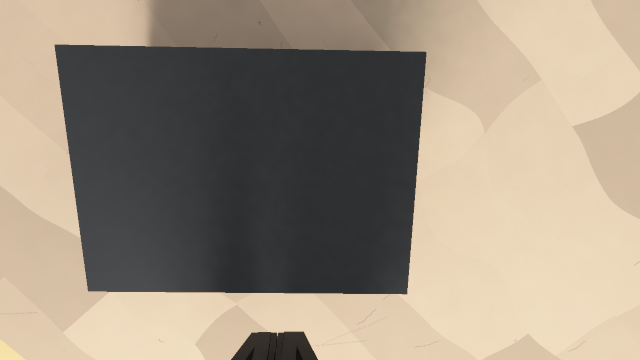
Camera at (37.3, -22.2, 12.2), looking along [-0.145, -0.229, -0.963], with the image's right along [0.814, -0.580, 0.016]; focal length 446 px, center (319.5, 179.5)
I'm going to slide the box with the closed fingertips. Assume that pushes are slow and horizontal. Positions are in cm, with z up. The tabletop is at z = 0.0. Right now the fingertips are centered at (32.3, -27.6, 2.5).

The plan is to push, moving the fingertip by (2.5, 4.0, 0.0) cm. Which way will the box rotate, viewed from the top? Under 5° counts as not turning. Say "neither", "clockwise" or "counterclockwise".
neither

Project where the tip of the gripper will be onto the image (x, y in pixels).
(259, 171)

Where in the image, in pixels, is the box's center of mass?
(259, 154)
